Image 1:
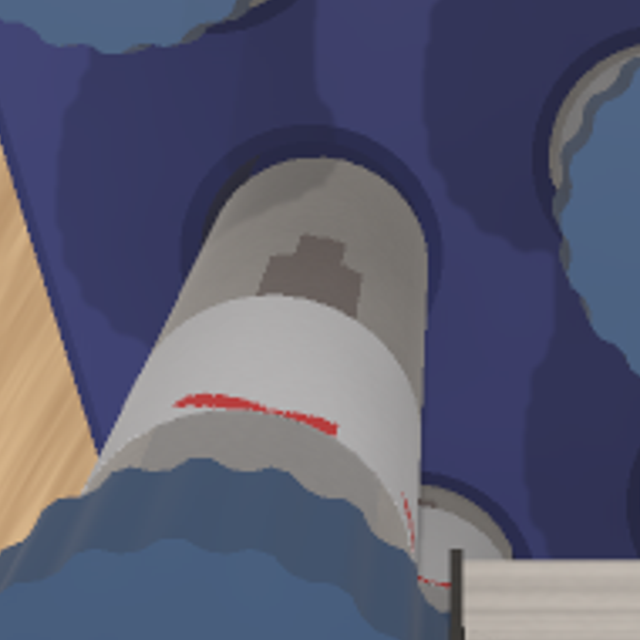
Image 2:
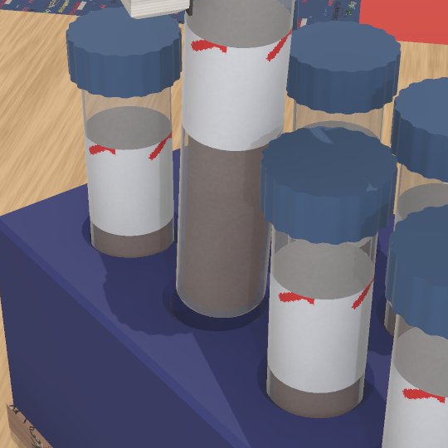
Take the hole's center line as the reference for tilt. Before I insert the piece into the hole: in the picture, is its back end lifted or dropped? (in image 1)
Dropped

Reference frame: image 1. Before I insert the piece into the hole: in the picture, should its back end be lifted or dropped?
Lifted

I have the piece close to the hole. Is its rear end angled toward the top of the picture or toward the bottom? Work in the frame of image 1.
Bottom

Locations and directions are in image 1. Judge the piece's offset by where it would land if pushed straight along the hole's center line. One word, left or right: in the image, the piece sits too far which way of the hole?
right

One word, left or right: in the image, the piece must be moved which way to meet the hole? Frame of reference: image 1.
left

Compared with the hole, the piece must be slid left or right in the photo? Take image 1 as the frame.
Left
